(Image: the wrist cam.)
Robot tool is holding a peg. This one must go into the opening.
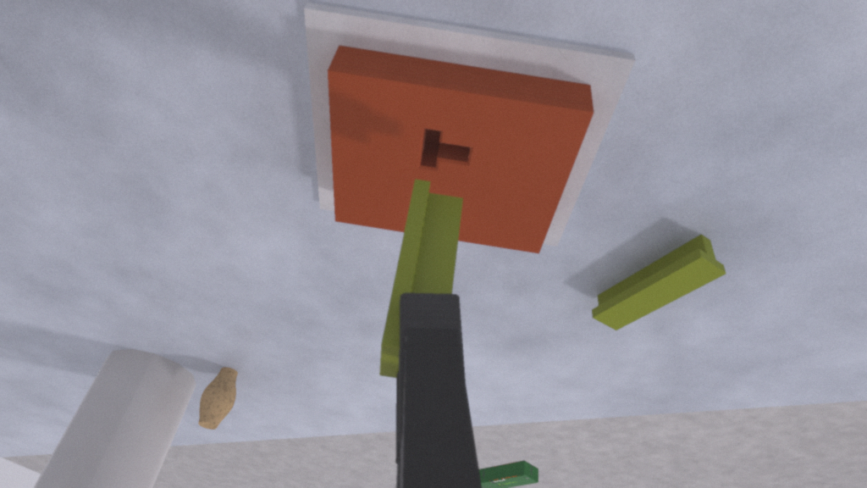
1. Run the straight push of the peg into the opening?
Yes. It's lined up and straight, so push it straight in.
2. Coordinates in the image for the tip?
(437, 200)
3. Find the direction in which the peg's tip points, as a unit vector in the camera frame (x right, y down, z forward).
[0.12, -0.75, 0.66]
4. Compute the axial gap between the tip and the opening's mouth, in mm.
22.0 mm
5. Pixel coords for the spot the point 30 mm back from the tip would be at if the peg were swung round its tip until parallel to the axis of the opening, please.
(424, 280)
